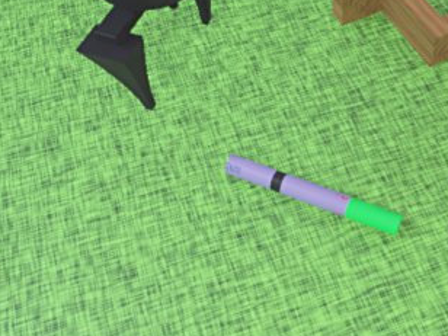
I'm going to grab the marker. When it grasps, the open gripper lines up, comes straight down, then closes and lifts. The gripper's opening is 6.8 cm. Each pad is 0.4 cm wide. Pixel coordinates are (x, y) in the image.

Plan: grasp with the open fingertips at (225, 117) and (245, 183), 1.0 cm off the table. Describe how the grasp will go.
A finger catches its edge, and pushes it aside.
